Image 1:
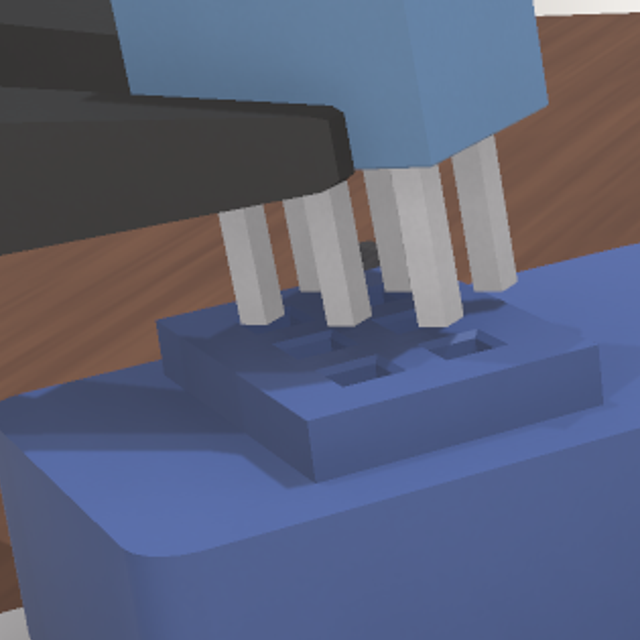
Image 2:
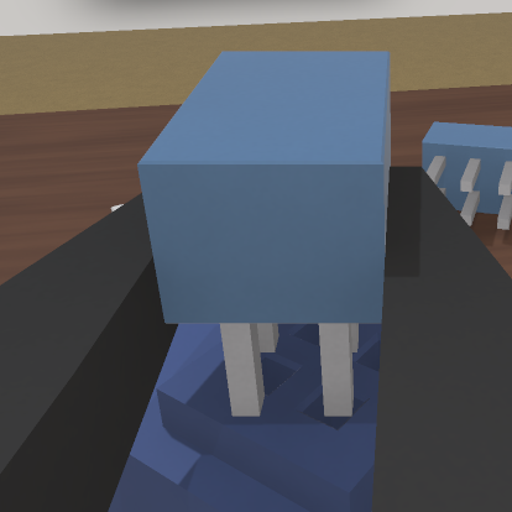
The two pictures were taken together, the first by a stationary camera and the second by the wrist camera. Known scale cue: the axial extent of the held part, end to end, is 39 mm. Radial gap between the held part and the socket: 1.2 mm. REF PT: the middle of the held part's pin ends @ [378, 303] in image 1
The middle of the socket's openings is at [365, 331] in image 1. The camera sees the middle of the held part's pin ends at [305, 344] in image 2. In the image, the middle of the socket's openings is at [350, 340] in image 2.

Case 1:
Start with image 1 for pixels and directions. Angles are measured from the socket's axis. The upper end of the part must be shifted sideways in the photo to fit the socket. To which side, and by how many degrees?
Right, 3°

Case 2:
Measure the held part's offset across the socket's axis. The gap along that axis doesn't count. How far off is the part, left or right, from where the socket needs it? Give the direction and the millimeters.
1.9 mm right

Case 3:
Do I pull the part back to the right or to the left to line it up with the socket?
left

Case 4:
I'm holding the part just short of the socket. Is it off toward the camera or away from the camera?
It's off away from the camera.

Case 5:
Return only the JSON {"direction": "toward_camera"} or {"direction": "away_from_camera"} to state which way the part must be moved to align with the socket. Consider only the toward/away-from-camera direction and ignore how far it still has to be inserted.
{"direction": "toward_camera"}

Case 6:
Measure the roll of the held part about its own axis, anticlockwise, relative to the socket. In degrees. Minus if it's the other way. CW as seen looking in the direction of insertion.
+33
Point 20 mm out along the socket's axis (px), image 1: [342, 154]
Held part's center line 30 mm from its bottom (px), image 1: [330, 39]
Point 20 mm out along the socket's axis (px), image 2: [344, 222]
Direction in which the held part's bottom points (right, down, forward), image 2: [0.00, 0.91, 0.42]
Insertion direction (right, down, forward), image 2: [0.02, 0.93, 0.37]
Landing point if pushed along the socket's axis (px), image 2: [305, 350]
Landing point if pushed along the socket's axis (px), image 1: [379, 312]
